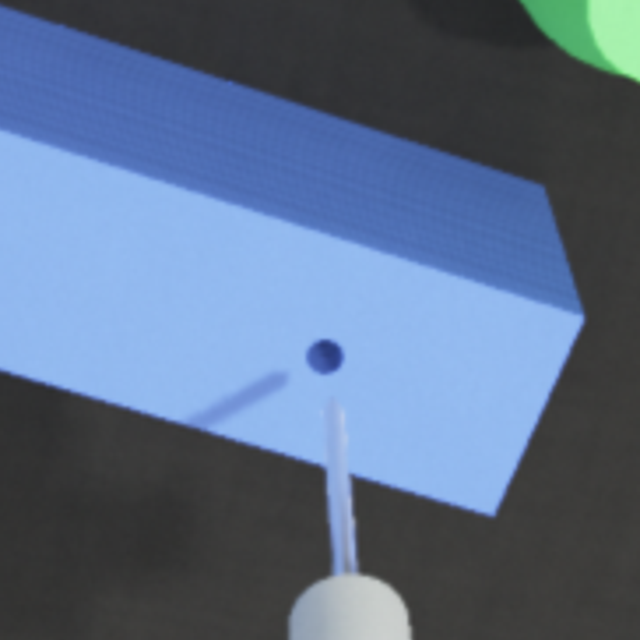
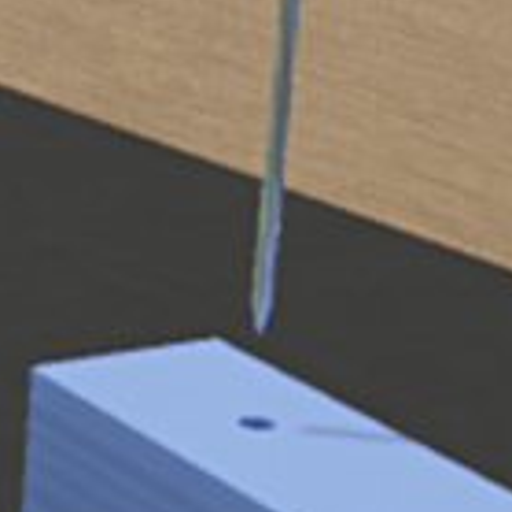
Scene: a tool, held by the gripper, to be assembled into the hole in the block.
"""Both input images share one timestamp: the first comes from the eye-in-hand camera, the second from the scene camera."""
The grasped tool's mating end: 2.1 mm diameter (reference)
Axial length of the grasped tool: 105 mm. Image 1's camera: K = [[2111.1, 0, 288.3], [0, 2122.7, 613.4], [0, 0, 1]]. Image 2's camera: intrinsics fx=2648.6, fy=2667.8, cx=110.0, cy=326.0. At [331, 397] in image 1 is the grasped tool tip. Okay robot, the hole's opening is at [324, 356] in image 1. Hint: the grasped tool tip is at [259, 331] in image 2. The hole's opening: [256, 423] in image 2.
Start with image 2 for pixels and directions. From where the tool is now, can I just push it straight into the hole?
Yes. It's lined up and straight, so push it straight in.
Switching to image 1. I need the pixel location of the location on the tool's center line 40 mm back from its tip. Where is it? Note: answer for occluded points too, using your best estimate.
[348, 613]
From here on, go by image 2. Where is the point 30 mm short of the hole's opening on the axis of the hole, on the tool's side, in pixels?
[282, 149]
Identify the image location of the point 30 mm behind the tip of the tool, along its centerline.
[285, 51]
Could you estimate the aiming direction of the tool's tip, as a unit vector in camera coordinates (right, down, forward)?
[-0.07, 0.95, 0.32]
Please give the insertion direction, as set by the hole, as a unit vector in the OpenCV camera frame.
[-0.07, 0.95, 0.32]
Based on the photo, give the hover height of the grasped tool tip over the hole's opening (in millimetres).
10.3 mm
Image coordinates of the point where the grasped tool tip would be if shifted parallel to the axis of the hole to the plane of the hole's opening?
[250, 423]
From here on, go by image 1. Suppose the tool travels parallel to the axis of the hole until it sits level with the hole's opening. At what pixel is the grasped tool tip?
[328, 351]
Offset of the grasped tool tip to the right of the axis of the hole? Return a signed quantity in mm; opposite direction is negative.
0.4
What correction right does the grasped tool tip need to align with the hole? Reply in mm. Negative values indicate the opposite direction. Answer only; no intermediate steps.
-0.4
